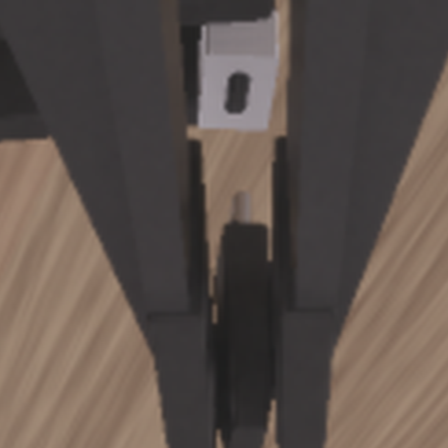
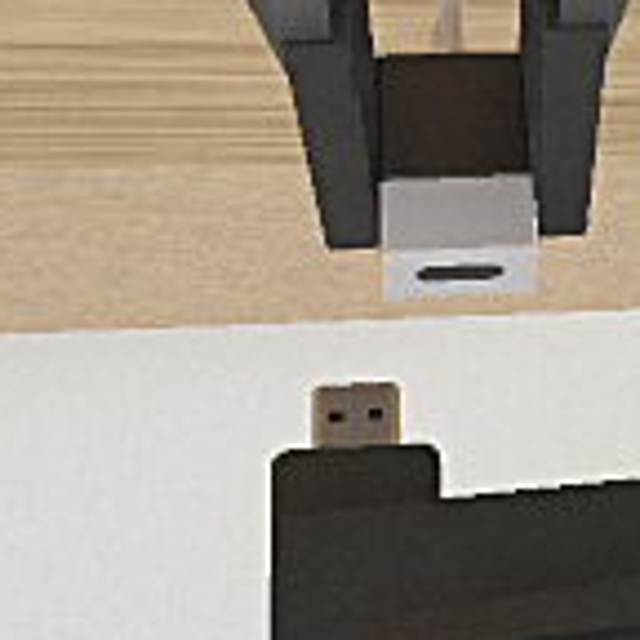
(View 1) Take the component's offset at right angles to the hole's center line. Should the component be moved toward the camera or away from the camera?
toward the camera
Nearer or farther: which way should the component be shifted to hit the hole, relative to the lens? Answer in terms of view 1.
Nearer
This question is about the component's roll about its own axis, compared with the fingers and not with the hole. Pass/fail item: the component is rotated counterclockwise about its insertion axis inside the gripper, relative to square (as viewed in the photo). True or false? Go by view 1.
False
